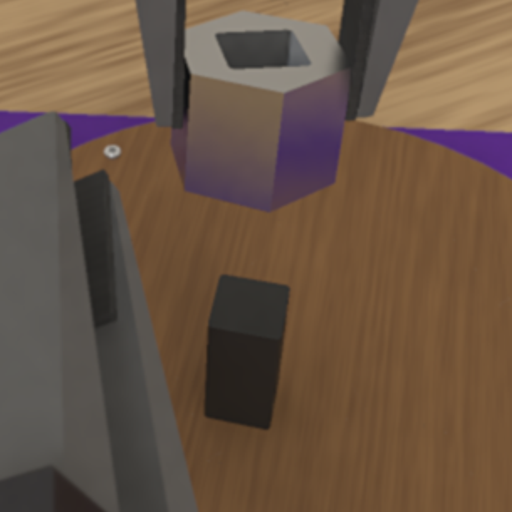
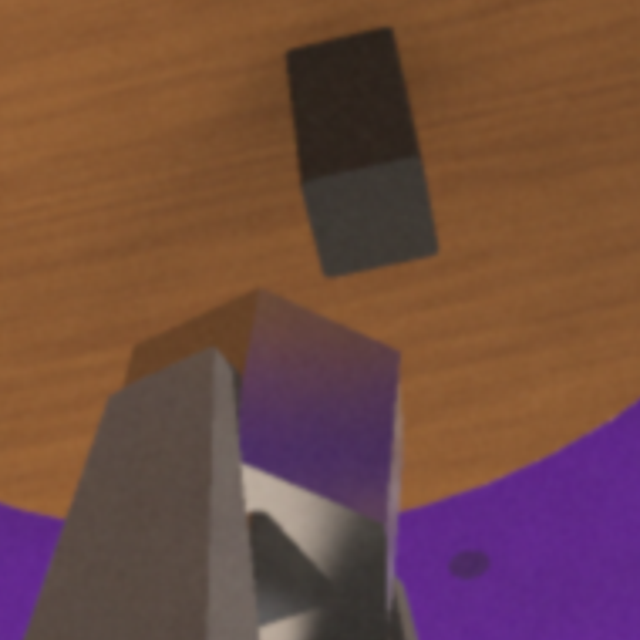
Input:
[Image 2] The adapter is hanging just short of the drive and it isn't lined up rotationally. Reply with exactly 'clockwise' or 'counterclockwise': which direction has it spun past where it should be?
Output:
counterclockwise

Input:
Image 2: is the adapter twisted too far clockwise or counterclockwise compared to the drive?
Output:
counterclockwise

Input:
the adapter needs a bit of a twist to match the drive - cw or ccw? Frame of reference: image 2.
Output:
cw

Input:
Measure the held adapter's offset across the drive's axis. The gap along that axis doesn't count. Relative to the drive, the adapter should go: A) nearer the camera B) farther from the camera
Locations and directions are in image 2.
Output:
A

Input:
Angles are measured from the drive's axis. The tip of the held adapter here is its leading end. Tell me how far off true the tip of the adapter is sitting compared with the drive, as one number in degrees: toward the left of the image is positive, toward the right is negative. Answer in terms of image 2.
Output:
-10°

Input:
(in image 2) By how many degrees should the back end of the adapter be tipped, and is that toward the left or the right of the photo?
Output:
10°, toward the right.

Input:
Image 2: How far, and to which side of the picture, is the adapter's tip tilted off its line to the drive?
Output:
10° to the right

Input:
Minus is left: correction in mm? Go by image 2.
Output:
12 mm

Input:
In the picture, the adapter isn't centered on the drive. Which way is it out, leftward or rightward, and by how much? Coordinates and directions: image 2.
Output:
Leftward, 12 mm
